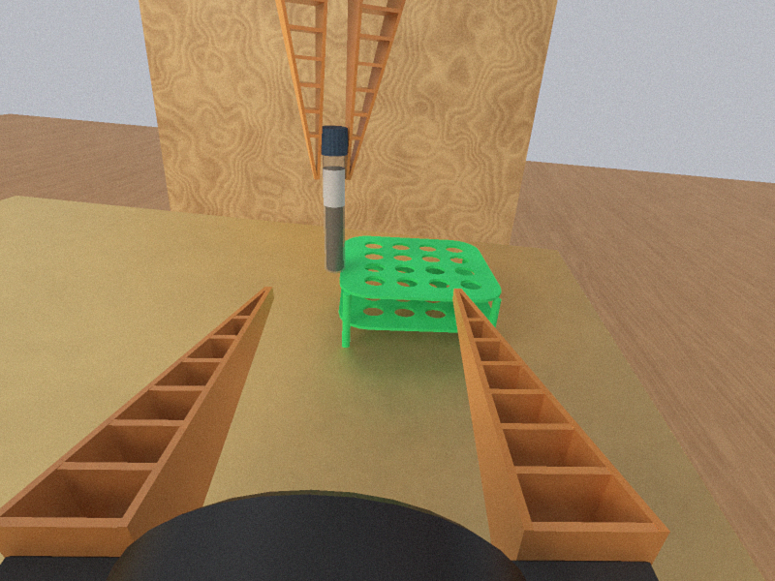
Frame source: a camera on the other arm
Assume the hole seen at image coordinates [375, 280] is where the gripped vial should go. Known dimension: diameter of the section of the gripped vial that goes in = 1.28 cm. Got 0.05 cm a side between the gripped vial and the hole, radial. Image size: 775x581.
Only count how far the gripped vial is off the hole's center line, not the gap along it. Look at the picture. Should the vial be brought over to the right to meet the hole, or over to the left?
right

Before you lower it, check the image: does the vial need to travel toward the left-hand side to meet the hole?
No

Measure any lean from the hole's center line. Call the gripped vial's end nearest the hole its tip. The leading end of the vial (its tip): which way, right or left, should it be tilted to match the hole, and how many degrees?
Left, 2°

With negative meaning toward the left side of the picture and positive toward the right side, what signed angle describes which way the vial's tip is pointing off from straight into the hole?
+2°

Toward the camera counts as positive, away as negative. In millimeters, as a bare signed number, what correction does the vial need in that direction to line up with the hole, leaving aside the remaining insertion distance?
13.5

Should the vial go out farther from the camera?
No
